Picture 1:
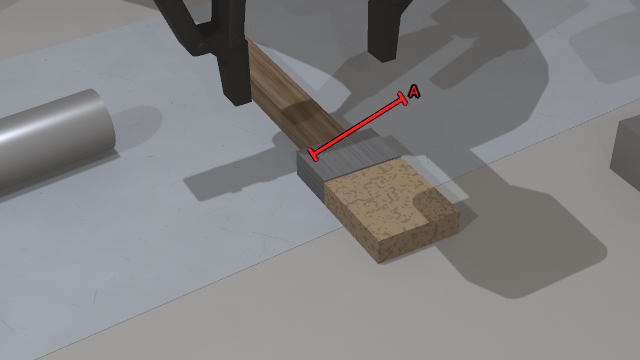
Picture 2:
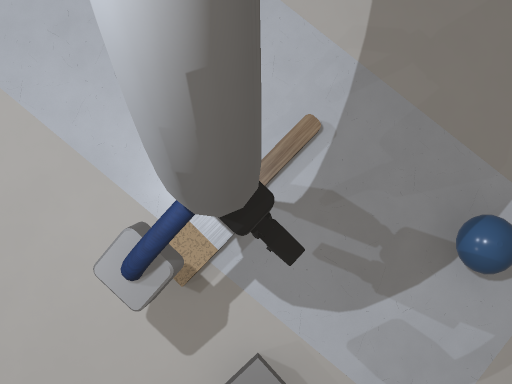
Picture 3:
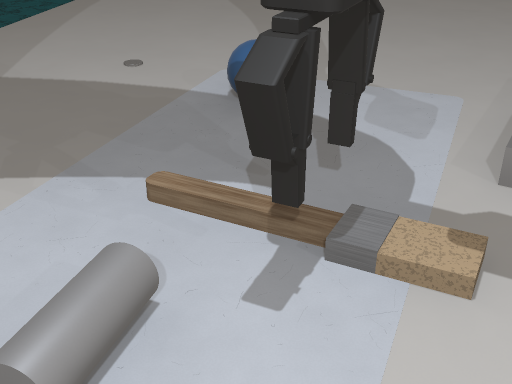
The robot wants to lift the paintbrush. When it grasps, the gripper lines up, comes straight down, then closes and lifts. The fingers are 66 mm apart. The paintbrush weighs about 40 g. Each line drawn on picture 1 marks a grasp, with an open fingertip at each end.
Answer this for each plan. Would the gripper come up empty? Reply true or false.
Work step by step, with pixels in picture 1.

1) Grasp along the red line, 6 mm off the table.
Open fingertips: (313, 154) and (402, 98)
Way in: a finger hits the paintbrush at (321, 149).
Answer: true
